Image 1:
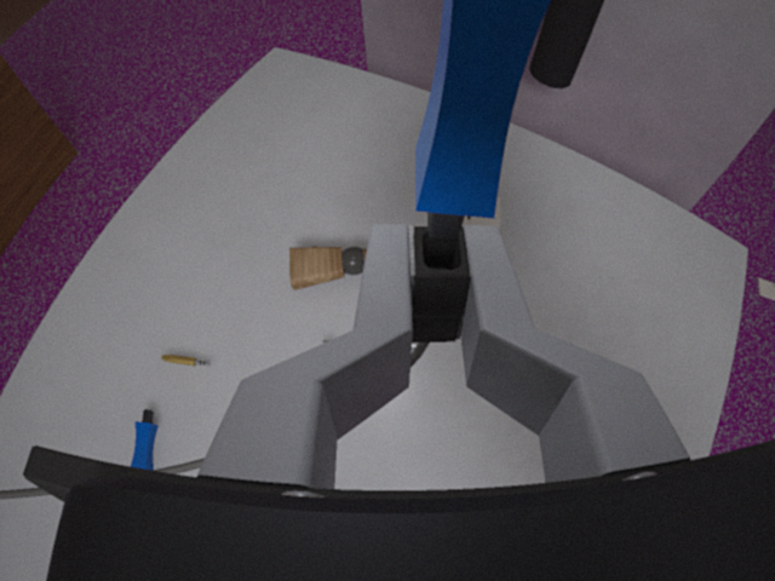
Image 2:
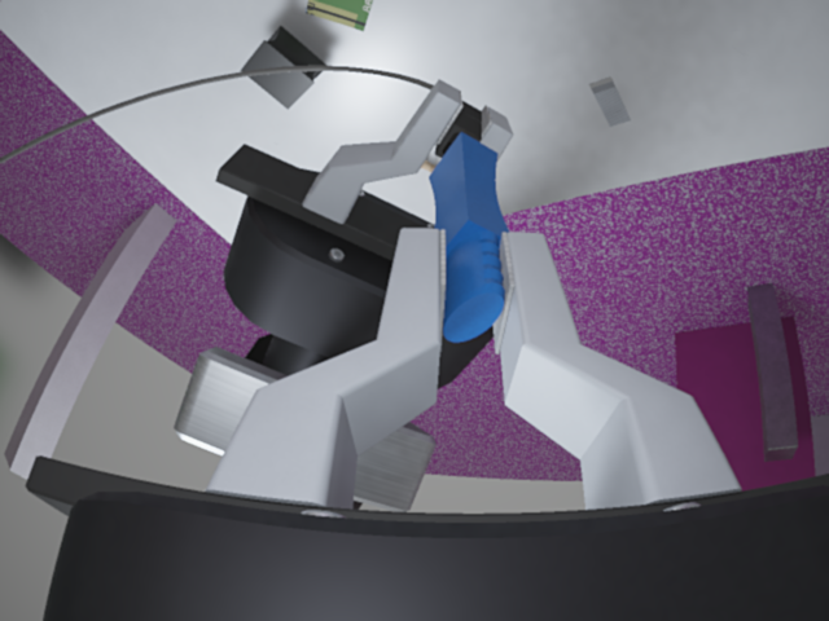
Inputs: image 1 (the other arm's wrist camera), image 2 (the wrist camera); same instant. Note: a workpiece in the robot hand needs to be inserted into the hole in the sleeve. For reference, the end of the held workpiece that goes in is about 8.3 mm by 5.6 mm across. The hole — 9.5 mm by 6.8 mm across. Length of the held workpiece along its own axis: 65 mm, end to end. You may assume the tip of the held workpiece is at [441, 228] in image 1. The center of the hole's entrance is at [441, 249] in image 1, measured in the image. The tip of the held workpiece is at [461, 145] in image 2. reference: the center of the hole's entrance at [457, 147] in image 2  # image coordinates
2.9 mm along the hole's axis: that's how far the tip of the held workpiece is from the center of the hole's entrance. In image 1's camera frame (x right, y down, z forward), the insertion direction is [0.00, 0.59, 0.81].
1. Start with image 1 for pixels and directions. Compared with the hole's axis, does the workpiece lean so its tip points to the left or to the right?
left
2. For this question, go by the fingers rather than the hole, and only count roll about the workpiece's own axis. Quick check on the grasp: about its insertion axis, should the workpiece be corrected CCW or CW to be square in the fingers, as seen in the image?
CCW
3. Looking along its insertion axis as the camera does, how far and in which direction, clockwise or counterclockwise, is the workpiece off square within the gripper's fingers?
It's 29.6° clockwise off square in the fingers.
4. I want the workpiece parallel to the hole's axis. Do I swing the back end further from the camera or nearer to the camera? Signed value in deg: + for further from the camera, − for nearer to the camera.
-1.3
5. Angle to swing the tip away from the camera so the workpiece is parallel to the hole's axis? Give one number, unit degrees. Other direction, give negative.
1.3
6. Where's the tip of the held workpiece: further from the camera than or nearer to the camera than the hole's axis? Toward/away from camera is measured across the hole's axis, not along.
further
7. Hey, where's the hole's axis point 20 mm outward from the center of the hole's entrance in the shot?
[452, 157]
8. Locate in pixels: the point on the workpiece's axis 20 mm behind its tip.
[462, 132]
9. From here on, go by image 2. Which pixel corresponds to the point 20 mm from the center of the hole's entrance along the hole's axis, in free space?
[454, 181]
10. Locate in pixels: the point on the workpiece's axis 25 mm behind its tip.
[464, 193]
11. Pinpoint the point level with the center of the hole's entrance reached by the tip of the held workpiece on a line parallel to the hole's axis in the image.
[461, 141]
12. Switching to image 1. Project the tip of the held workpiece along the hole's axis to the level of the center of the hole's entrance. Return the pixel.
[440, 239]
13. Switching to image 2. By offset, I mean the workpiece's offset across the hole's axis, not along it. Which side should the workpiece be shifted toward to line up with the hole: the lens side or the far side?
the far side
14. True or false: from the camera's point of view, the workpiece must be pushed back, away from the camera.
True
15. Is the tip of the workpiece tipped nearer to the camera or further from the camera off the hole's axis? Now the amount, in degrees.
nearer, 1.3 deg
